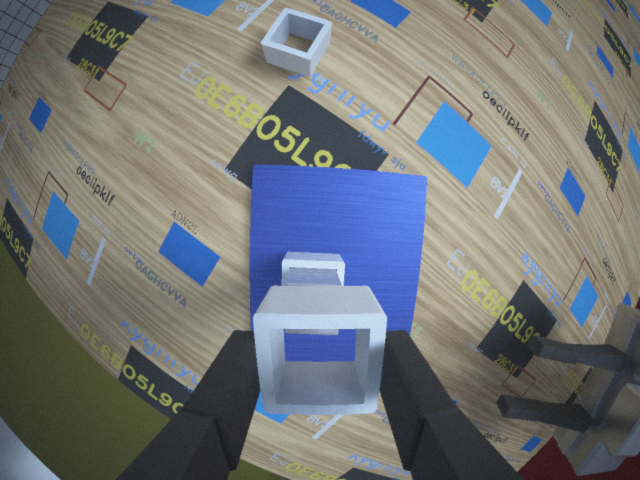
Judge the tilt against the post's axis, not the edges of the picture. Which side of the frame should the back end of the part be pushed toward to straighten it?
Right
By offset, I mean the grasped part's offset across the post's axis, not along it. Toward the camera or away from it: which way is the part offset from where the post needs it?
Toward
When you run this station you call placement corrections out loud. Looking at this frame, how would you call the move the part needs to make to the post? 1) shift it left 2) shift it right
1
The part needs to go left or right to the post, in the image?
Left
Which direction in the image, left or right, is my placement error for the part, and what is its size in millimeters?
Right, 2 mm
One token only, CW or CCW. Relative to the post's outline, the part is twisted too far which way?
CCW
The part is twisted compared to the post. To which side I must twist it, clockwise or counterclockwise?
Clockwise
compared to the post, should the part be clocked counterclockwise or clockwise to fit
clockwise
